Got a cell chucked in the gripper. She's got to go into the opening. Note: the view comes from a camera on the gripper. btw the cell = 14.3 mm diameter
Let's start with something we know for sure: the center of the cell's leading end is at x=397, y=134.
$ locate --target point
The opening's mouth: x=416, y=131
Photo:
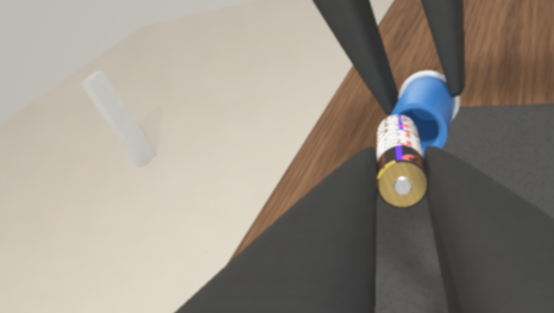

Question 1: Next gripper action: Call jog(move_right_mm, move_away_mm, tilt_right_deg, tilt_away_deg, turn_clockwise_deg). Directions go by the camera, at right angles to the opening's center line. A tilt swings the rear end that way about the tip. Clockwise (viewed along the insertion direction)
jog(6.1, -2.4, -9, 15, 0)

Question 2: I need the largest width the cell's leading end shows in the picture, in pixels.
39 px

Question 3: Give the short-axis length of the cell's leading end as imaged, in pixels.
38 px

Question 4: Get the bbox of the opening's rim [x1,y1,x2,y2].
[395, 111, 438, 150]

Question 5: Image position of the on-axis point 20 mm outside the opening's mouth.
x=406, y=157

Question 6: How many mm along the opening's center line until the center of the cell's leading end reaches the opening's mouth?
3 mm

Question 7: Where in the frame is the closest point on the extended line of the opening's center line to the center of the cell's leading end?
x=415, y=135

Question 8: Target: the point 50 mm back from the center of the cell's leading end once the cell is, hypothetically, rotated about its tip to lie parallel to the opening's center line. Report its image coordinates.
x=361, y=212
